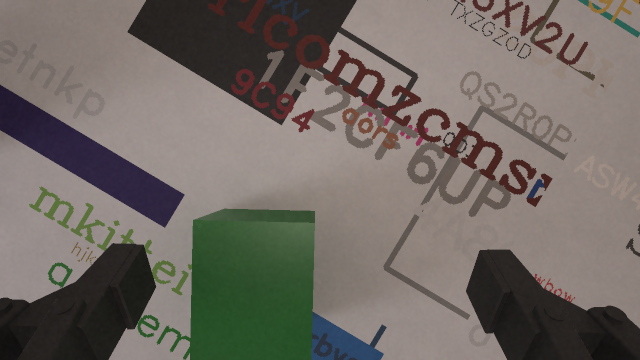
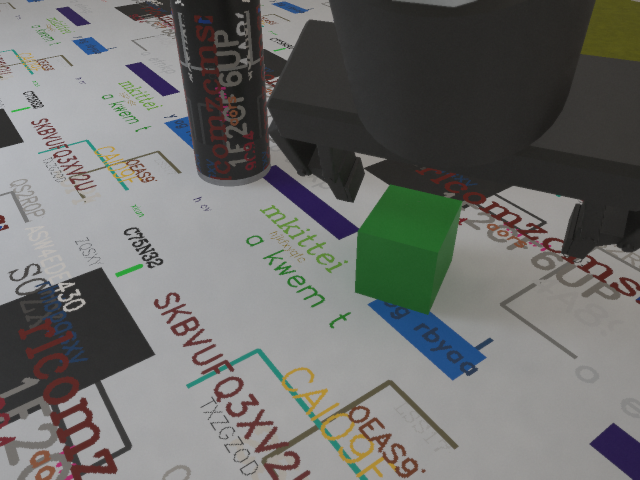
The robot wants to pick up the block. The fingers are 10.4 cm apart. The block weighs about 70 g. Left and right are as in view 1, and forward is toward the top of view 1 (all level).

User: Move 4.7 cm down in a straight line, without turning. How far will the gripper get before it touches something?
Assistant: About 3.9 cm
